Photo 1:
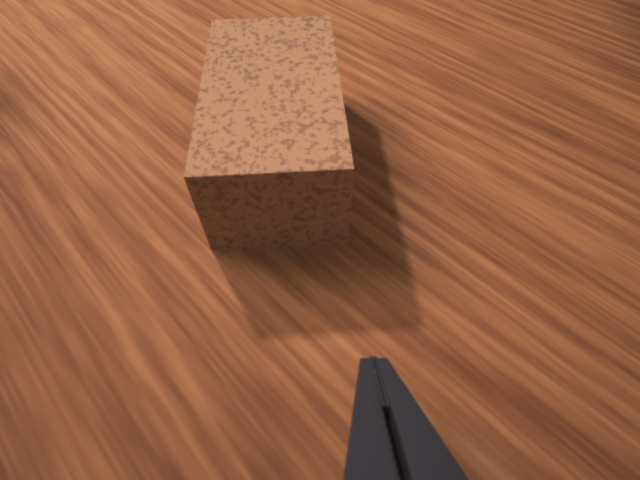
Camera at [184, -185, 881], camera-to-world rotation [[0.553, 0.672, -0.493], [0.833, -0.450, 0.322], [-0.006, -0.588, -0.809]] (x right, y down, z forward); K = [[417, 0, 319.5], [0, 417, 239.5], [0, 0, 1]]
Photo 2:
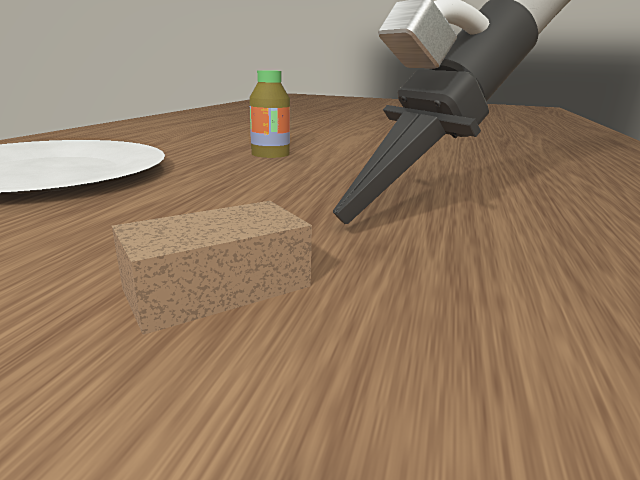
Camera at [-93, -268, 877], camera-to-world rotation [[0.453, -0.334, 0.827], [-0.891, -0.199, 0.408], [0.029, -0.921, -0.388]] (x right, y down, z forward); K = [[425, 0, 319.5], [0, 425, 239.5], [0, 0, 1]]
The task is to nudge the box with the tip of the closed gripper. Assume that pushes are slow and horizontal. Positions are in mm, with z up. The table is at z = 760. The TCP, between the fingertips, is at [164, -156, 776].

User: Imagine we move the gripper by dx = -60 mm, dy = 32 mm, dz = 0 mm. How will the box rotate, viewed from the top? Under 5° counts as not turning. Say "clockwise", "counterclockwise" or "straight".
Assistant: counterclockwise

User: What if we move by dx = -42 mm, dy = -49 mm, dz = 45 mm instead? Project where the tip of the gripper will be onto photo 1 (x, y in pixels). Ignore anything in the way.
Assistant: [31, 253]

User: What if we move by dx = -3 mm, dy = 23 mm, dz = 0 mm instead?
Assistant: [432, 321]
